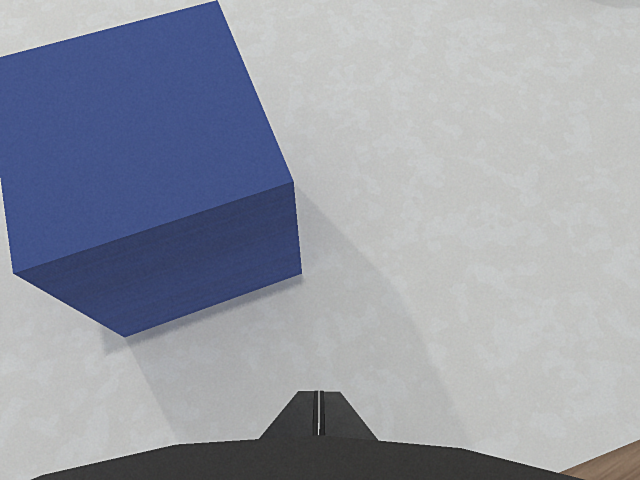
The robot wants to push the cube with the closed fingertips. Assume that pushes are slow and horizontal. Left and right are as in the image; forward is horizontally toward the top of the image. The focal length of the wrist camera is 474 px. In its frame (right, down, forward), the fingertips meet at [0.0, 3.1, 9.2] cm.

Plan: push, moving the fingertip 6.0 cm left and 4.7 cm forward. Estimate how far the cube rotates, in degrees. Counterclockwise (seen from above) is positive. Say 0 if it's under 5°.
-28

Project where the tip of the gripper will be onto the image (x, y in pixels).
[63, 190]

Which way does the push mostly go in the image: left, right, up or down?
left

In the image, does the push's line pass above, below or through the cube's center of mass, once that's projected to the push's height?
Below it
